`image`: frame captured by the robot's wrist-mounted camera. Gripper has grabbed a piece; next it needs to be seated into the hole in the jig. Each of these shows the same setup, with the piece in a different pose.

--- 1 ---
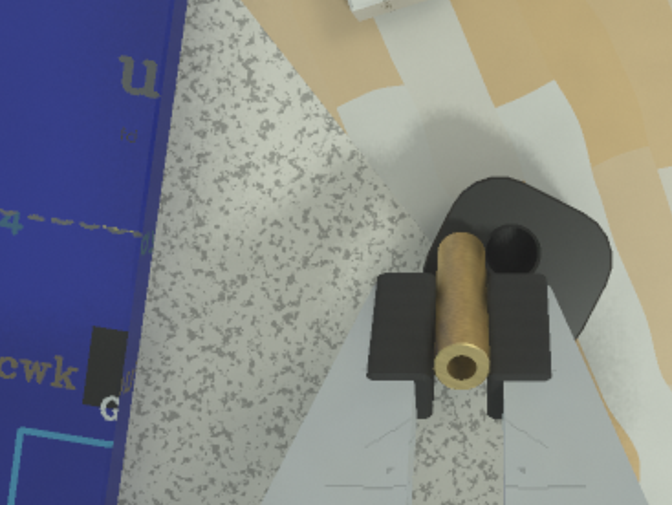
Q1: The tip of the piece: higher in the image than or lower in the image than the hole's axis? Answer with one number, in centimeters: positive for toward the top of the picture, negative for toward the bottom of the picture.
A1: 0.03

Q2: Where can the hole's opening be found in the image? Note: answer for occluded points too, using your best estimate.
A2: (511, 253)

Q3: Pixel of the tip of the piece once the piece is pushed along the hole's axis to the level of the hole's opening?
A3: (462, 251)

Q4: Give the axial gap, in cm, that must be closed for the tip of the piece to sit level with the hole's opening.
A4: Hard to tell from nearly end-on: about 0.00 to 0.90 cm. A side view would help.

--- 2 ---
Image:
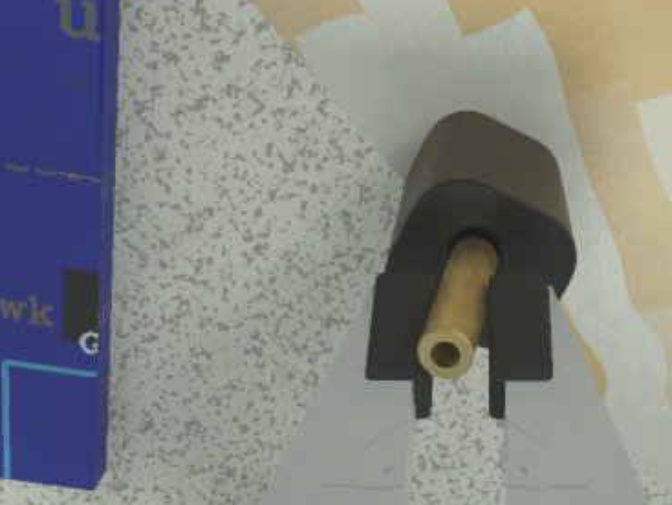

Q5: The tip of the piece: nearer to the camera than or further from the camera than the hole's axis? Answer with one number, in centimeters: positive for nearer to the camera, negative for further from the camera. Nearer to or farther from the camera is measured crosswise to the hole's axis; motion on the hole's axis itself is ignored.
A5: 0.00

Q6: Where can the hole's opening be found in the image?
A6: (474, 253)

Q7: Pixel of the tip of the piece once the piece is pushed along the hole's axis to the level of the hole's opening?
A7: (474, 253)

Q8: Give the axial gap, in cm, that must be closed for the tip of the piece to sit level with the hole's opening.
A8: 0.19 cm

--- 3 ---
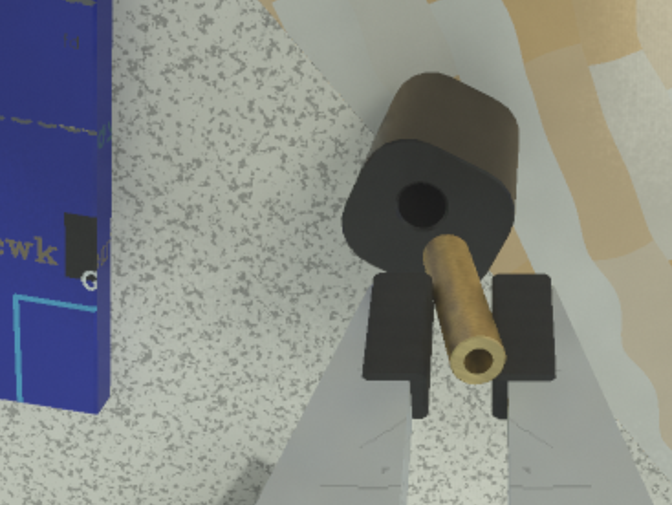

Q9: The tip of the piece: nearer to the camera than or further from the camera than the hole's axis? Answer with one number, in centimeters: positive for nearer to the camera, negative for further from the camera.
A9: 0.16

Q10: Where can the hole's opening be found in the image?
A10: (421, 206)

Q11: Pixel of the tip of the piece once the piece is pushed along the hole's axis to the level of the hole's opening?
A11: (456, 205)

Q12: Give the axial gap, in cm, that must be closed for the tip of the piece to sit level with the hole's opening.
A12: 1.80 cm

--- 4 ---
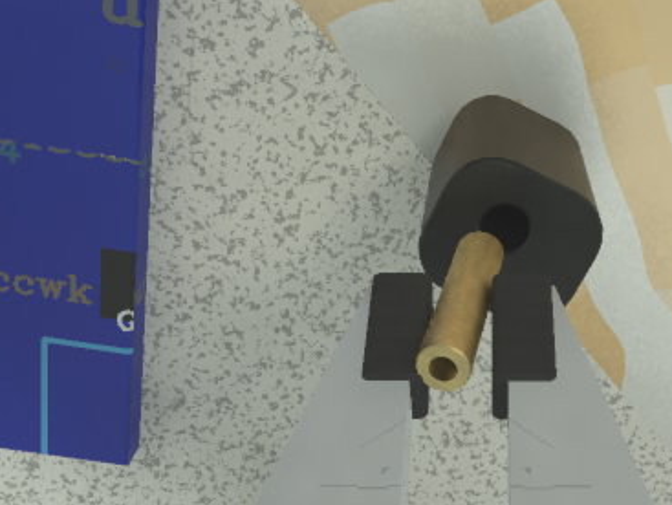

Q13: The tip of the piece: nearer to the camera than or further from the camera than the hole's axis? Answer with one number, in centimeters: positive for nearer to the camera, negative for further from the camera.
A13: 0.01

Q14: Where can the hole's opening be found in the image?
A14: (504, 229)

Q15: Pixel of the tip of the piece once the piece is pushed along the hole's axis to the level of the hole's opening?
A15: (480, 229)

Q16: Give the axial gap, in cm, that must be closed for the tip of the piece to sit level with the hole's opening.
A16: 0.89 cm

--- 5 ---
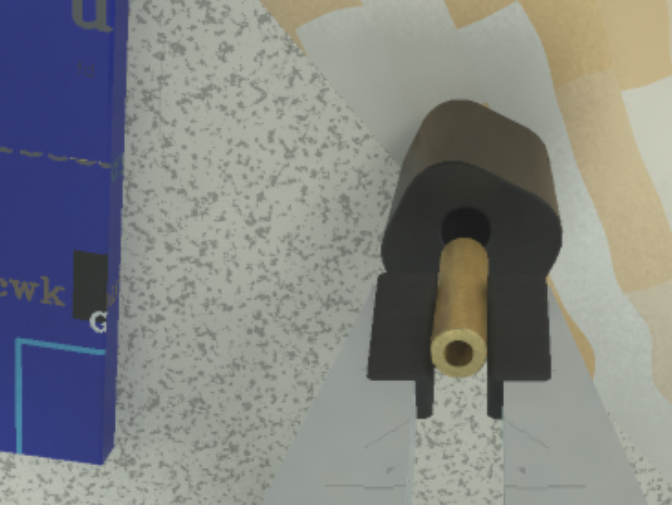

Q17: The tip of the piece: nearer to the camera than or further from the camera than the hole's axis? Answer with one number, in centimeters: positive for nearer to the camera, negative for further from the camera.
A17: 0.00

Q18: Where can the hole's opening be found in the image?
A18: (465, 232)

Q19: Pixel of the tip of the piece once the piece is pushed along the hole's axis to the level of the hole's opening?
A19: (465, 232)

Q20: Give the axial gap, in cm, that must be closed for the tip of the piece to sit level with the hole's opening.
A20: 1.04 cm

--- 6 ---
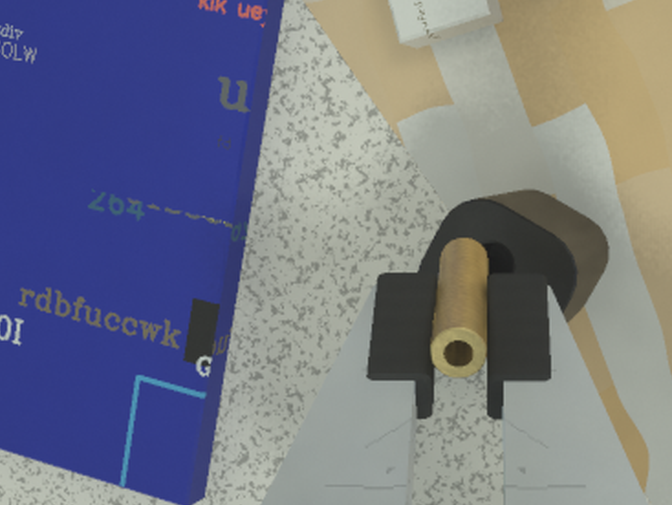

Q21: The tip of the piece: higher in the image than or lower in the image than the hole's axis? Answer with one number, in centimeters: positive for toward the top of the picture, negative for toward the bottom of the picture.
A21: 0.37

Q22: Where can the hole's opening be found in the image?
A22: (490, 265)

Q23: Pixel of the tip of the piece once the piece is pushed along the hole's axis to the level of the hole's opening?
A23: (507, 243)

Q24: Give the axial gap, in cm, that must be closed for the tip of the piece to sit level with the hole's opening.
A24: 2.53 cm

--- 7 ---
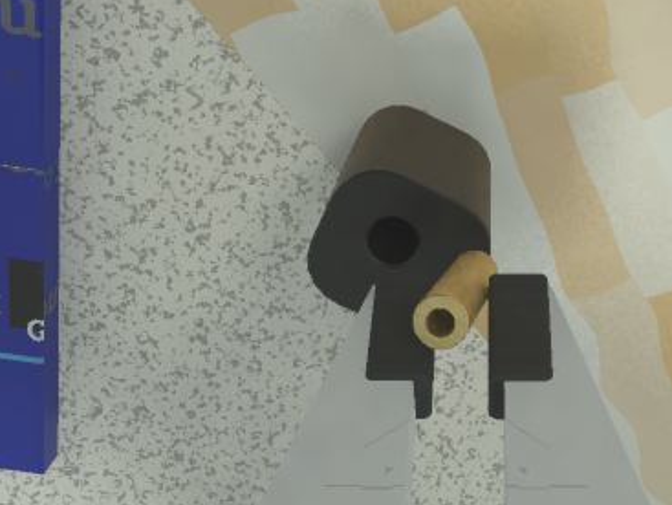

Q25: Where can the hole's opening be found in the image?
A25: (392, 242)

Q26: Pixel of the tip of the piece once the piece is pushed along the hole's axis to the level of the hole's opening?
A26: (475, 251)

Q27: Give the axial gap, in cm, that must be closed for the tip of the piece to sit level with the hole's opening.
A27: 0.80 cm

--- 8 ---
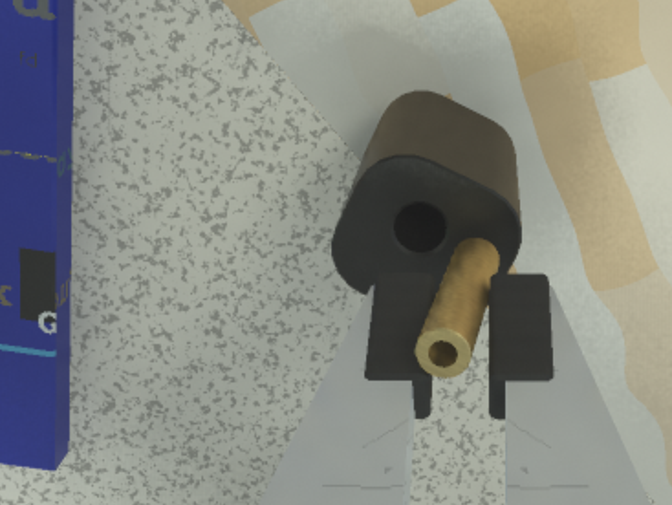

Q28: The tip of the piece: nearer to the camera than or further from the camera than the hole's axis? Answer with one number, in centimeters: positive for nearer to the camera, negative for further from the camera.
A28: -0.20

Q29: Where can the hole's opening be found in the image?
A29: (419, 229)

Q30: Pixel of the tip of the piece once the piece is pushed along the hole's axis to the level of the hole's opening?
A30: (476, 248)

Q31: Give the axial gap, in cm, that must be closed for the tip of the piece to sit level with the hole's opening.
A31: 0.39 cm
